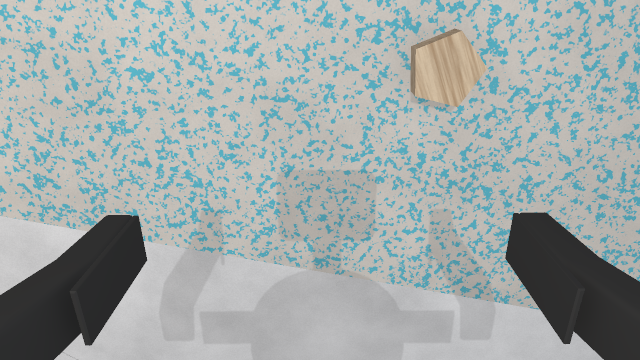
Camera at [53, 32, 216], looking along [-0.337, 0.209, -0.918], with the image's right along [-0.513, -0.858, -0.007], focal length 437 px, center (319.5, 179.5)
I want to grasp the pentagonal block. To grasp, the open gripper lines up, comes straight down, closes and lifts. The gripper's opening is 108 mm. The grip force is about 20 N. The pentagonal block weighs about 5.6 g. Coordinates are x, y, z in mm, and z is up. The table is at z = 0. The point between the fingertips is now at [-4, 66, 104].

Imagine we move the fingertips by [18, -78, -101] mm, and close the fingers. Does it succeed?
No.

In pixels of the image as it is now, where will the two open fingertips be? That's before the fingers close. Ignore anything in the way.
[332, 18] and [569, 16]

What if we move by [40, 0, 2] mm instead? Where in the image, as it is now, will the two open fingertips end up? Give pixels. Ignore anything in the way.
[42, 128] and [455, 125]

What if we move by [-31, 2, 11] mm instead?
[189, 337] and [554, 336]

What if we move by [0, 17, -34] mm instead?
[142, 211] and [430, 209]

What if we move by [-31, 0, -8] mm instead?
[212, 293] and [533, 292]

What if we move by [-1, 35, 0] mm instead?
[58, 288] and [402, 287]

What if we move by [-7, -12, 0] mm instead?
[190, 239] and [555, 236]

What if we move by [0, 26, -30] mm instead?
[119, 227] and [409, 225]
